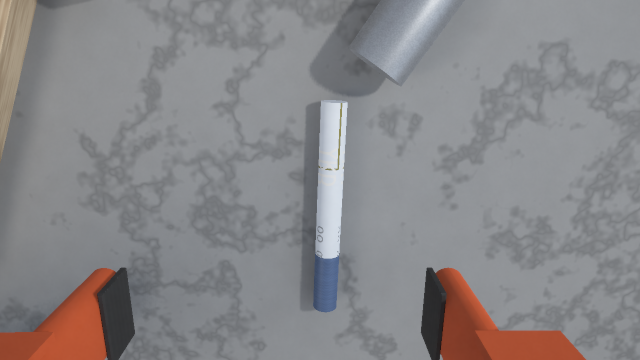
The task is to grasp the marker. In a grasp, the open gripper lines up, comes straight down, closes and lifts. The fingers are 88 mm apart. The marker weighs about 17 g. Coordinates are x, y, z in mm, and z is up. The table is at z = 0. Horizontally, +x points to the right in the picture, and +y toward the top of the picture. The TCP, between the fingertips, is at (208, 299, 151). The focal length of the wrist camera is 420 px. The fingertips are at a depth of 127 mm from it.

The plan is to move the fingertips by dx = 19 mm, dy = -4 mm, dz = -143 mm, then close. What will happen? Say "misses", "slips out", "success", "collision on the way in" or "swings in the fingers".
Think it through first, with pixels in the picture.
Open fingertips: (255, 178) and (394, 178)
Their height above the table: 8 mm
Way in: clear.
The fingers overlap it by 8 mm from their tips.
Width at the pads: 16 mm
Once gripped, the pads press on it about 5° from head-on.
Weight: about 17 g
Center of mass: (329, 211), 22 mm horizontally from the middle of where it's gripped
The pads can hold that.
Answer: success

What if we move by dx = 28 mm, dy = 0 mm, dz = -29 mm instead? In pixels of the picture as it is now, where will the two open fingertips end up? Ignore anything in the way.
(240, 255) and (477, 255)

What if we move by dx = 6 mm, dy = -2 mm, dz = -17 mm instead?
(170, 277) and (427, 277)

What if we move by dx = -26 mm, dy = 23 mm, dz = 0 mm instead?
(27, 230) and (337, 231)

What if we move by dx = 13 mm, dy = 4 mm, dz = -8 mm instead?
(182, 273) and (457, 273)

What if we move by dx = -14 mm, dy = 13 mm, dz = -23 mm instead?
(113, 228) and (368, 229)

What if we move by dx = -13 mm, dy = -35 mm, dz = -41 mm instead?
(152, 318) and (362, 318)

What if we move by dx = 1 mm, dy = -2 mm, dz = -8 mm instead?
(145, 292) and (419, 292)

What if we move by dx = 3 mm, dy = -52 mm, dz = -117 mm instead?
(227, 267) and (372, 267)
